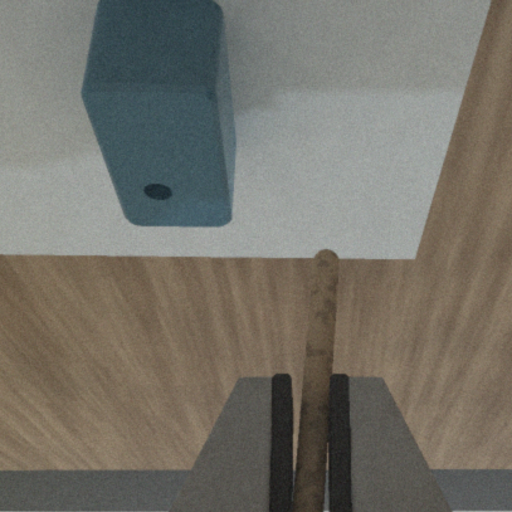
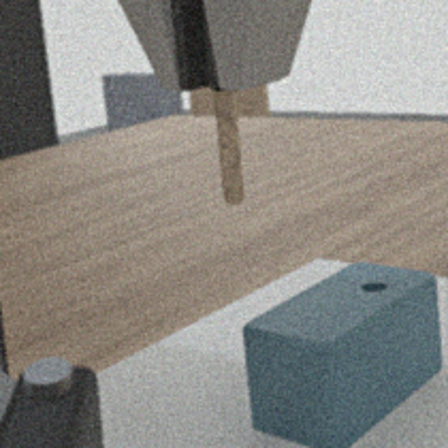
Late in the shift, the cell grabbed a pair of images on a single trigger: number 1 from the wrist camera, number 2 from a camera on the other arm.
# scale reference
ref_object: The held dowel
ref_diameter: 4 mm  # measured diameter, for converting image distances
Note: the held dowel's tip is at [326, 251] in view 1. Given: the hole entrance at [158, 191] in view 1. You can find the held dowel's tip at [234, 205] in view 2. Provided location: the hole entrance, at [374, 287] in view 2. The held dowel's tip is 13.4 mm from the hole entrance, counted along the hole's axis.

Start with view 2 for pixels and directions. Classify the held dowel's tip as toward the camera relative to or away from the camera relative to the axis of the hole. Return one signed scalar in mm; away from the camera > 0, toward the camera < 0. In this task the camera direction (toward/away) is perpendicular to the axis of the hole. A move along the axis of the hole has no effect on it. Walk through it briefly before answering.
View 2: tip at [234, 205], hole at [374, 287]
View 1: tip at [326, 251], hole at [158, 191]
Let g be the gap along the axis, d the offset away from view 2's camera, and s the offset to the right in view 2
s ≈ -24.1 mm
In view 2 it looks 16.9 mm out along the axis: 0.94 g + 0.35 d + 0.03 s = 16.9
In view 1 it looks 26.2 mm across the axis (right is positive): 0.78 d - 0.62 s = 26.2
Solving: g = 13.4 mm, d = 14.4 mm
Answer: 14.4
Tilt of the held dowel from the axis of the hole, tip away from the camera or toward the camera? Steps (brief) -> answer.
If it were straight, the held dowel would be seen about 76° from end-on
It's seen about 70° from end-on
Its rear end leans 76 - 70 = 6° toward the camera, so its tip points away from the camera
Answer: away
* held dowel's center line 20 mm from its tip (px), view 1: [318, 369]
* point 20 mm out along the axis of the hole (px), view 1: [146, 299]
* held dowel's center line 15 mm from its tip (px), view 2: [227, 129]
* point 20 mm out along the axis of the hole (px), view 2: [365, 177]
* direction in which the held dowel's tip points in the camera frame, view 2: [0.07, 0.97, 0.23]
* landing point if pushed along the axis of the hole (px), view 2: [241, 273]
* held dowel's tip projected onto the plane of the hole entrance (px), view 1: [326, 180]
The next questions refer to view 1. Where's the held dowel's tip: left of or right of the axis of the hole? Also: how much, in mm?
right, 27.3 mm
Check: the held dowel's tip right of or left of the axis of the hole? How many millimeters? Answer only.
right, 27.3 mm
